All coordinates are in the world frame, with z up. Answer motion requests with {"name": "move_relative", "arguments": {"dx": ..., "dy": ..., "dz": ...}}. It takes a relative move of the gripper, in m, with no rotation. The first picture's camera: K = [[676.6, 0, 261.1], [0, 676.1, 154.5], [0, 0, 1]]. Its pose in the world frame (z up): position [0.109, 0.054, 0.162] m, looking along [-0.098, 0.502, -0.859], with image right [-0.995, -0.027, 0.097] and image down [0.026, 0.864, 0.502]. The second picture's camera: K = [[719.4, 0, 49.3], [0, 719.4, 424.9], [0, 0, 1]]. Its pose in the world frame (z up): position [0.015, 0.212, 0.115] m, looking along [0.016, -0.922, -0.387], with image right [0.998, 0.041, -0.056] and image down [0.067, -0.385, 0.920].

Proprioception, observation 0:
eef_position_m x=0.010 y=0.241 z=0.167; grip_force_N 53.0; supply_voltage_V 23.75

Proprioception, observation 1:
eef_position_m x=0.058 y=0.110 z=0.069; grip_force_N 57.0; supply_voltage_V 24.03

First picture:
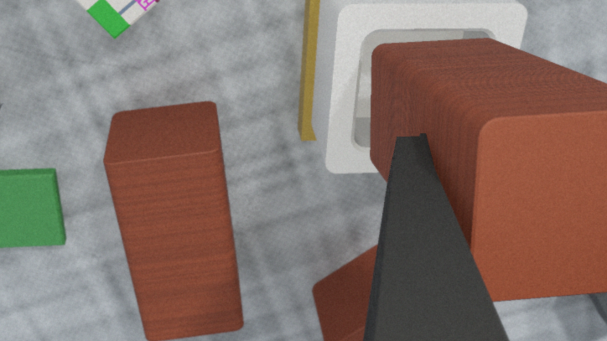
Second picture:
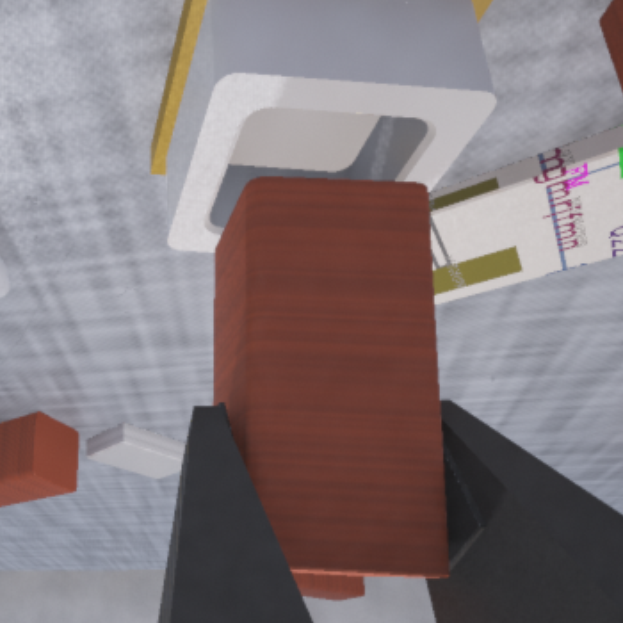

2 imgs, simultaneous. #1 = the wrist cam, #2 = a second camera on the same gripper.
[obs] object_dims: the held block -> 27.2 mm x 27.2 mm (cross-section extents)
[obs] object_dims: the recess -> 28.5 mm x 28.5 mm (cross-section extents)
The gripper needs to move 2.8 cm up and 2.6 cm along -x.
{"name": "move_relative", "arguments": {"dx": -0.026, "dy": 0.000, "dz": 0.028}}
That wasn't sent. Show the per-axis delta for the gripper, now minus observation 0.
x=0.048 y=-0.131 z=-0.098
